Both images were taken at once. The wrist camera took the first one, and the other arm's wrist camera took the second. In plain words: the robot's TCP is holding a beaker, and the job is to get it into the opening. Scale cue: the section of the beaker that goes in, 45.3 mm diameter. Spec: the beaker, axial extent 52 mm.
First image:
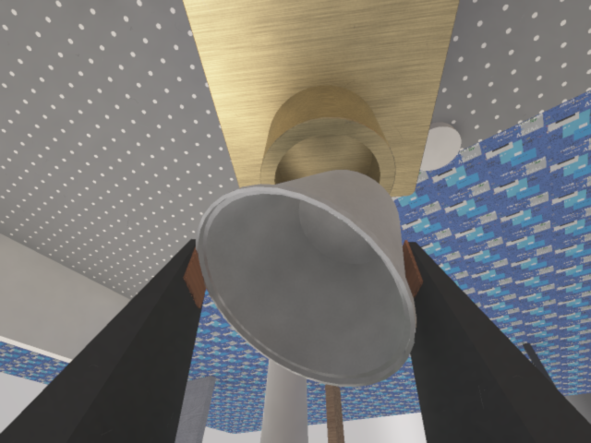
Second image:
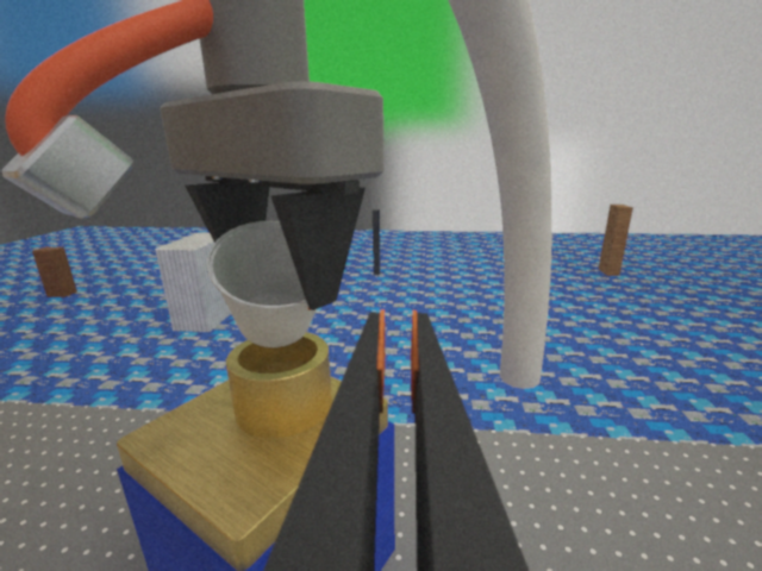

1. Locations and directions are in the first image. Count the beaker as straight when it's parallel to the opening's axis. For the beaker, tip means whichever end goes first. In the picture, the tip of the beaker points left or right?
right
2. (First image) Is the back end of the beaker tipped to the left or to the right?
left
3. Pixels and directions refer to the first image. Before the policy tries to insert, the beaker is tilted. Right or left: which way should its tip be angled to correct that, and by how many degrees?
Left, 23 degrees
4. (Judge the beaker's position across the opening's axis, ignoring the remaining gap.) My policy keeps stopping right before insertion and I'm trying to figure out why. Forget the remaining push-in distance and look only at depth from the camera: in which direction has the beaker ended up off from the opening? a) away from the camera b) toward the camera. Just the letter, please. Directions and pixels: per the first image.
a
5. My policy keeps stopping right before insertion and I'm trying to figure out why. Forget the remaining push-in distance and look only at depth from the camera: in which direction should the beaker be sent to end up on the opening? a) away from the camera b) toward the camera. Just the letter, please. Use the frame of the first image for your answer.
b
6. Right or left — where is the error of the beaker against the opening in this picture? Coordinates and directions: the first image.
Right
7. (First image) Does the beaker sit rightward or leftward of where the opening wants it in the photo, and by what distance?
Rightward, 6 mm
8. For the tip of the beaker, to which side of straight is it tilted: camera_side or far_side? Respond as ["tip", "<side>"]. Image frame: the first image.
["tip", "far_side"]
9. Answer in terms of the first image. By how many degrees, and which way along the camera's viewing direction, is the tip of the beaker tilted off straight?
18° away from the camera
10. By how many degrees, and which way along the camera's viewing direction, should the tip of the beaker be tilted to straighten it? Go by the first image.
18° toward the camera
